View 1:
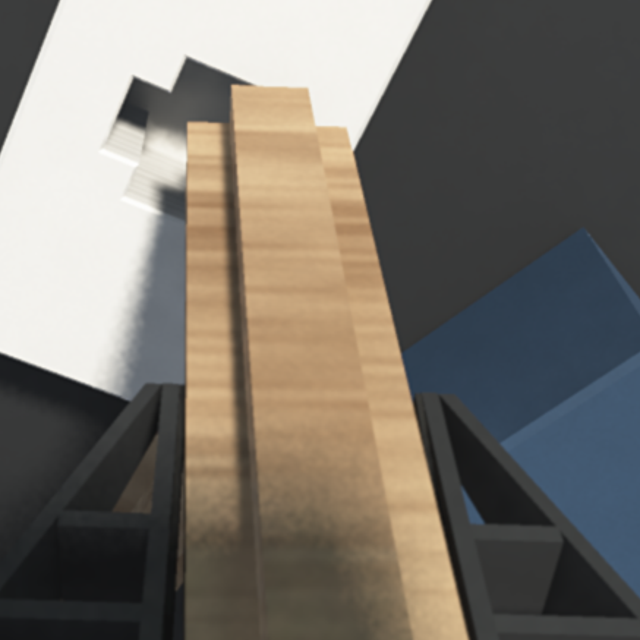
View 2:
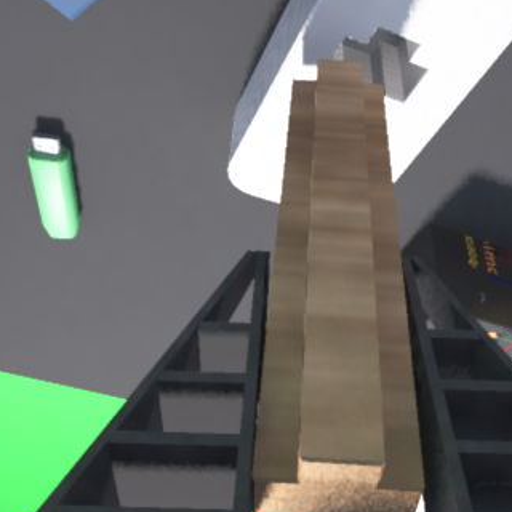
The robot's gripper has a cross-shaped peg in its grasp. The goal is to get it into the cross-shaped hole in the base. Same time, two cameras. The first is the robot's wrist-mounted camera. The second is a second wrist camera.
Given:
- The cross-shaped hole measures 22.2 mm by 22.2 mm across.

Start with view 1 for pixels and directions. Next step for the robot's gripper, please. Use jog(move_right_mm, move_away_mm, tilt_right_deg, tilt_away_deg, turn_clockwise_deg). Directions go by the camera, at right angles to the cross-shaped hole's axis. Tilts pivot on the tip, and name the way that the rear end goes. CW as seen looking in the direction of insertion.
jog(-9.8, 1.7, -2, -8, 21)
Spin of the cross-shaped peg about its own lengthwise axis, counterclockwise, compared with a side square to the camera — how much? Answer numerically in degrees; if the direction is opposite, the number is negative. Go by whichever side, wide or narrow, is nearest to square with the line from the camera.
-8.8
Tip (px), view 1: (265, 155)
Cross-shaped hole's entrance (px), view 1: (192, 145)
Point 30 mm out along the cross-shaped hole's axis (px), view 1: (184, 238)
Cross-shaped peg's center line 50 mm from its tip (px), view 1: (292, 410)
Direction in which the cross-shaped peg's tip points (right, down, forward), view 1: [-0.04, -0.53, 0.85]
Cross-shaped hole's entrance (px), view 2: (376, 71)
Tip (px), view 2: (335, 98)
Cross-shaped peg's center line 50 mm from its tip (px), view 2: (335, 258)
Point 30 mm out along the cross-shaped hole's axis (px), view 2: (386, 163)
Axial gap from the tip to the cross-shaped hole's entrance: 8.0 mm
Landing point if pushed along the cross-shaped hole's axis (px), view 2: (335, 76)
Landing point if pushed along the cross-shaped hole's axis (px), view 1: (263, 134)
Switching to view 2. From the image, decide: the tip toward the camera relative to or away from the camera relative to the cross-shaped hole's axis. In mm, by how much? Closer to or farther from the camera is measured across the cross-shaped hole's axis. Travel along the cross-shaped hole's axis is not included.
Away, 0.5 mm
